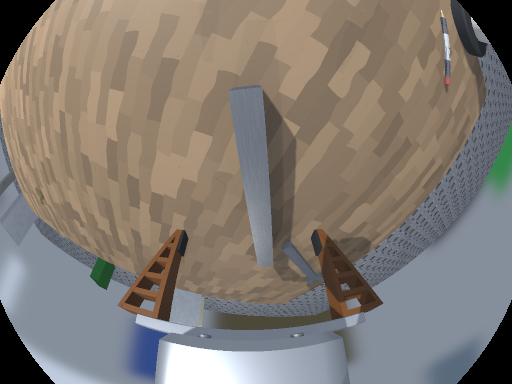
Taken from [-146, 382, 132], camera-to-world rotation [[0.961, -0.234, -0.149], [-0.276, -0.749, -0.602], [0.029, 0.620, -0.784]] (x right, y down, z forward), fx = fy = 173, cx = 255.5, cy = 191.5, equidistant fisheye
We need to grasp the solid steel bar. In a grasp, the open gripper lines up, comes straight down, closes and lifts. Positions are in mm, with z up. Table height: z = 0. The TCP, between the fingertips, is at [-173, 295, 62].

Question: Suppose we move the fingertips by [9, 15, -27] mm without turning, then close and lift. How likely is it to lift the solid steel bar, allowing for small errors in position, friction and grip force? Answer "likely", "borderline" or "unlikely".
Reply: unlikely

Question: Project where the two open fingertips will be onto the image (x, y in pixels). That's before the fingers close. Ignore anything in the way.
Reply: [196, 190] and [313, 190]

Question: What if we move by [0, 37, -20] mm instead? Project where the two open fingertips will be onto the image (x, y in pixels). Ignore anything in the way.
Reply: [167, 173] and [300, 173]

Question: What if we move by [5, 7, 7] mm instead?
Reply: [184, 234] and [321, 234]

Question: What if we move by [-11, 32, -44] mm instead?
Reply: [171, 167] and [280, 166]

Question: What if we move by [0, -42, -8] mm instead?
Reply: [214, 255] and [311, 253]

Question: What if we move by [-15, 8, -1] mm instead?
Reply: [164, 228] and [289, 230]

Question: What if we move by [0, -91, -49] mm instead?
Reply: [236, 246] and [305, 244]
